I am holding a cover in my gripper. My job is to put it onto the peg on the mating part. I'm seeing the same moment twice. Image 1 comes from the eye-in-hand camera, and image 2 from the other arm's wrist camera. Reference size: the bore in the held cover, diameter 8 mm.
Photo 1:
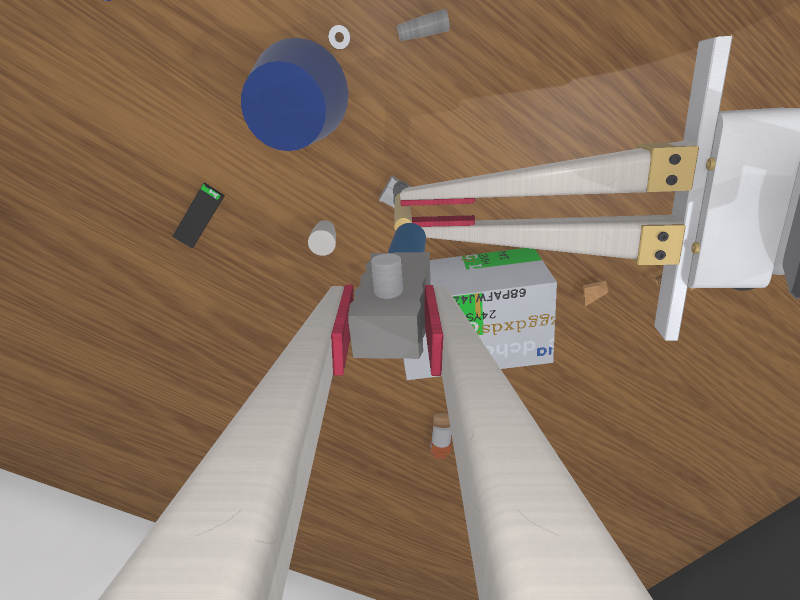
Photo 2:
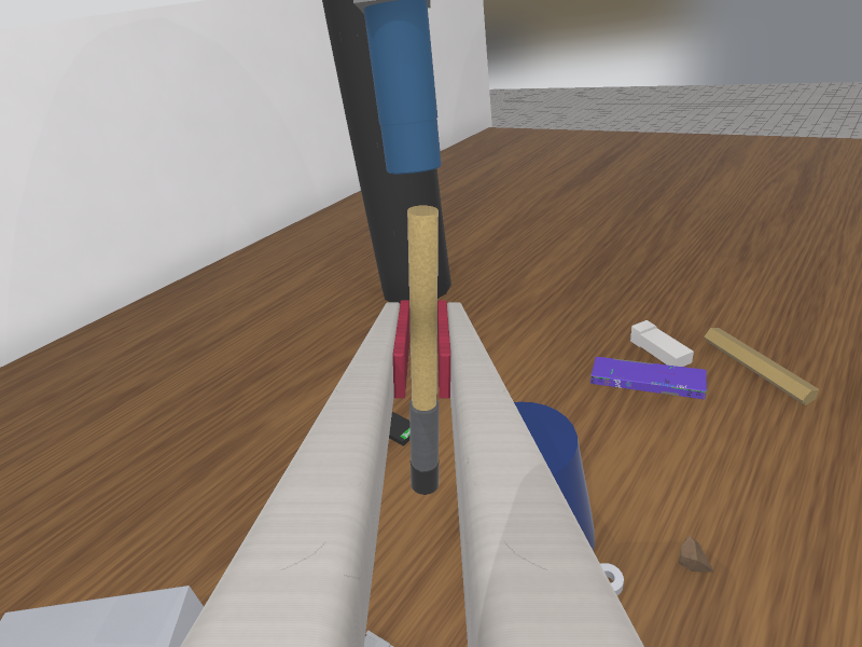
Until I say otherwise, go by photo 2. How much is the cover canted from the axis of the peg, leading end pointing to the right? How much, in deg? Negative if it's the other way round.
6
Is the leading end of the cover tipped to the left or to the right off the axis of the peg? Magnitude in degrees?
6° right
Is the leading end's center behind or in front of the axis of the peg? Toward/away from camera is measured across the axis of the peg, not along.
in front
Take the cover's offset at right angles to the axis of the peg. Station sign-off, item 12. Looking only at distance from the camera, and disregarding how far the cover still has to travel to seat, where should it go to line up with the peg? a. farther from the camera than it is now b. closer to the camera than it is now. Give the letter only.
a
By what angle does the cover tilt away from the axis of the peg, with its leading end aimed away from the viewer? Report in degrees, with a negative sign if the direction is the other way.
-8
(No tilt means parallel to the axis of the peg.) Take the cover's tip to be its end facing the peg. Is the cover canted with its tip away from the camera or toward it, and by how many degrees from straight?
Tip toward the camera, 8°
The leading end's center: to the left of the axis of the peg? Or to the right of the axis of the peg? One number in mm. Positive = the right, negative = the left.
-1.9
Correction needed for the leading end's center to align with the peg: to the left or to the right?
right
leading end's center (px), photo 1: [410, 237]
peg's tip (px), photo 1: [403, 227]
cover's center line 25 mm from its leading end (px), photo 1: [403, 264]
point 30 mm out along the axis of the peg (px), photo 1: [404, 247]
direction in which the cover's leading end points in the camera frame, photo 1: [0.12, -0.49, 0.87]
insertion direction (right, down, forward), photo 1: [-0.01, -0.39, 0.92]
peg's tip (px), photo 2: [422, 210]
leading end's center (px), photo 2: [414, 169]
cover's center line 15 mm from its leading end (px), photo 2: [405, 96]
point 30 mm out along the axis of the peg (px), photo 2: [421, 71]
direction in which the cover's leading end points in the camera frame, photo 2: [0.11, 0.90, 0.42]
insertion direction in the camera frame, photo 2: [0.00, 0.84, 0.54]
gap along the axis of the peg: 10.5 mm
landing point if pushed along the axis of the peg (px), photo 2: [414, 213]
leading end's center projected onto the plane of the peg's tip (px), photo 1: [409, 231]
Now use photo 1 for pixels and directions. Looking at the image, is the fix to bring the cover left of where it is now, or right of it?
The fix is to bring it left.
